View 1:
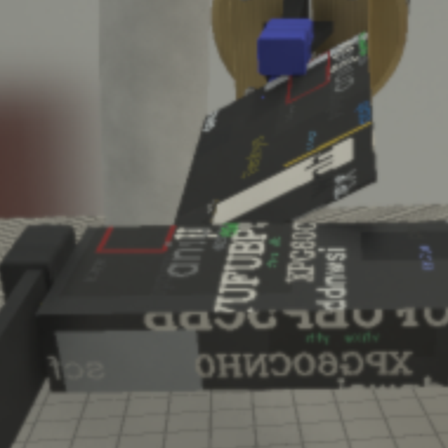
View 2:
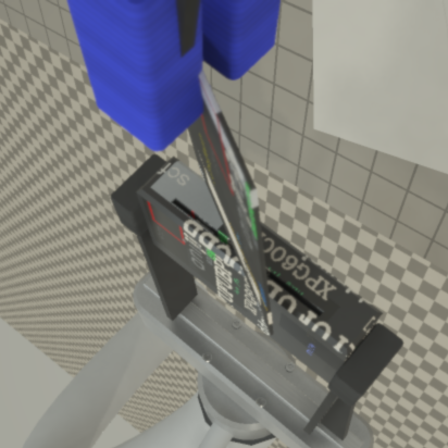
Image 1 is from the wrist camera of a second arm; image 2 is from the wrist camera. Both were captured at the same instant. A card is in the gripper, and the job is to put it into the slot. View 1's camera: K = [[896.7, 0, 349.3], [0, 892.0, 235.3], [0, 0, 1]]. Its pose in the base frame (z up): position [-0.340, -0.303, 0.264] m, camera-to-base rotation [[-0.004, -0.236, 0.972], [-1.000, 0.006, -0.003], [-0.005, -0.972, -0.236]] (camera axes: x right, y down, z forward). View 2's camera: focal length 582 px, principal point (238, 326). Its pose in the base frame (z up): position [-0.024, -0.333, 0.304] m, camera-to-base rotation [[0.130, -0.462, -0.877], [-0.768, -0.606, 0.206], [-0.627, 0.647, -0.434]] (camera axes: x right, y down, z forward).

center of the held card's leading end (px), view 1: (262, 235)
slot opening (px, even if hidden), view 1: (275, 241)
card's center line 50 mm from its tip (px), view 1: (276, 130)
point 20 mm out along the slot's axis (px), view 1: (281, 201)
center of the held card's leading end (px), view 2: (235, 248)
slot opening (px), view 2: (244, 254)
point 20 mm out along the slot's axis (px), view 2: (244, 221)
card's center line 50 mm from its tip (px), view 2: (212, 157)
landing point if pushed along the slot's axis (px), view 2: (235, 250)
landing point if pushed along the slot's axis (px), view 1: (261, 238)
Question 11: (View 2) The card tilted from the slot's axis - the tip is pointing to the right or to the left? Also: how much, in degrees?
right, 4°
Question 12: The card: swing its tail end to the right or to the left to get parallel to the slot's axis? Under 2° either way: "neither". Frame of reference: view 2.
right
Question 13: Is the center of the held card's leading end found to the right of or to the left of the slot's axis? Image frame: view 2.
left
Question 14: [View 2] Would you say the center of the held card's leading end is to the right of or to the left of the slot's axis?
left
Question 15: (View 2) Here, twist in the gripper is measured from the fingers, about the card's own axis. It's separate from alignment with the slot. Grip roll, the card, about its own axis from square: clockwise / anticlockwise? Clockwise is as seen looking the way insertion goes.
clockwise
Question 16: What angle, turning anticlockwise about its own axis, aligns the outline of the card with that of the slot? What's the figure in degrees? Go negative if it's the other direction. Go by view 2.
28
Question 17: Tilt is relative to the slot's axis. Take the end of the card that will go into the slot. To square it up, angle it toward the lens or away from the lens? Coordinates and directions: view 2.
Toward the lens
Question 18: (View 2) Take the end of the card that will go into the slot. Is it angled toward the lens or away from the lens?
Away from the lens
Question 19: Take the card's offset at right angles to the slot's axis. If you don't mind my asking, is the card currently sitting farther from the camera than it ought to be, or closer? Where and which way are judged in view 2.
farther
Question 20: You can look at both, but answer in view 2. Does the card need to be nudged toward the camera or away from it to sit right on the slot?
Toward it
